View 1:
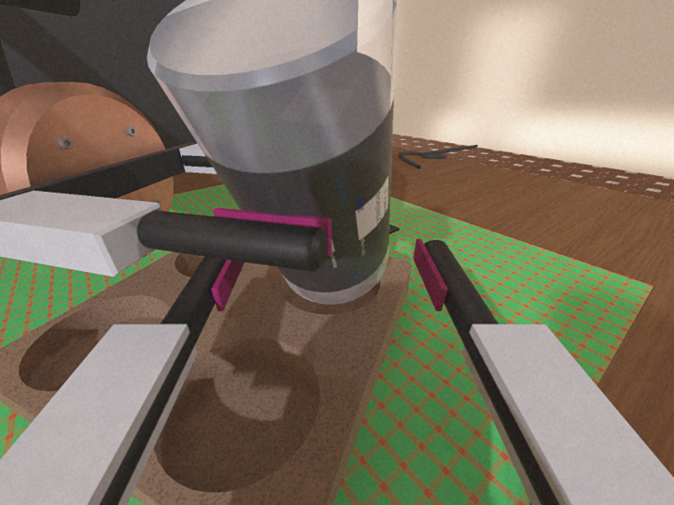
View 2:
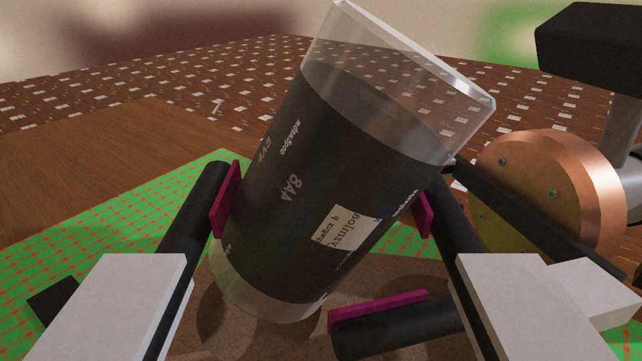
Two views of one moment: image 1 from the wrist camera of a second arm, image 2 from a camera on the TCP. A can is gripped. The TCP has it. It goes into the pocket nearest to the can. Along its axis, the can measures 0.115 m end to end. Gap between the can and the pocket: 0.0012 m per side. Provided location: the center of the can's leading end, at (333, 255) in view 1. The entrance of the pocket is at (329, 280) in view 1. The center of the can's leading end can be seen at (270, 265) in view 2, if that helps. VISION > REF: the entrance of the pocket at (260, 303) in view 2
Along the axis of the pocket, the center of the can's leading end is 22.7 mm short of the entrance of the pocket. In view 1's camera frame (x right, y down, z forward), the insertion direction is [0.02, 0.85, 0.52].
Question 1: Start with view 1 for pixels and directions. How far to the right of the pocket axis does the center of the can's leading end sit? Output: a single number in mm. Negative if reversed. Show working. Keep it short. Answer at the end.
Bottom at (333, 255), pocket at (329, 280)
Gap along the axis ≈ 22.7 mm
Pushed straight in, it lands at (334, 287)
Its miss has a component of 4.7 px to the right
Scale that way ≈ 1.61 px/mm
Offset = 4.7 / 1.61 = 2.9 mm
Final answer: 2.9
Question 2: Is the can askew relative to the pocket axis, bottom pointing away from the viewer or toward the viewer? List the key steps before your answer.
If it were straight, the can would be seen about 59° from end-on
It's seen about 32° from end-on
Its upper end leans 59 - 32 = 27° toward the viewer, so its bottom points away from the viewer
Final answer: away
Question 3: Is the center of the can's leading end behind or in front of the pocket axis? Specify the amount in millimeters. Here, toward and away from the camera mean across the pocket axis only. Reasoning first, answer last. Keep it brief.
View 1: bottom at (333, 255), pocket at (329, 280)
View 2: bottom at (270, 265), pocket at (260, 303)
Let g be the gap along the axis, d the offset away from view 1's camera, and s the offset to the right in view 1
s ≈ 2.9 mm
In view 1 it looks 14.2 mm out along the axis: 0.81 g + 0.58 d - 0.01 s = 14.2
In view 2 it looks 7.4 mm across the axis (right is positive): -1.0 d + 0.01 s = 7.4
Solving: g = 22.8 mm, d = -7.4 mm
Final answer: in front, 7.4 mm
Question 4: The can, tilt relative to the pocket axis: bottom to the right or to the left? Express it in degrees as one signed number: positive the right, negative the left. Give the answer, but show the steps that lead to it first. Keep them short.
Bottom at (333, 255)
50 mm back along its center line: (317, 195)
If it were straight, that would be at (332, 166)
The difference has a component of 15.3 px to the left
At about 2.21 px/mm, that's 15.3 / 2.21 = 6.9 mm
Its upper end leans asin(6.9 / 50) = 8° that way, so its bottom points to the right
Final answer: 8
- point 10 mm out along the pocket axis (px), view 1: (329, 267)
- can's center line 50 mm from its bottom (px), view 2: (319, 193)
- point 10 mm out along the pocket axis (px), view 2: (258, 290)
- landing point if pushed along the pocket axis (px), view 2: (273, 295)
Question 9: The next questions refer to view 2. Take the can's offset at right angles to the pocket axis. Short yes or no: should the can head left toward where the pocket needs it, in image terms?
Yes
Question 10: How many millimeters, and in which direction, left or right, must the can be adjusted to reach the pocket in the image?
7.3 mm, left
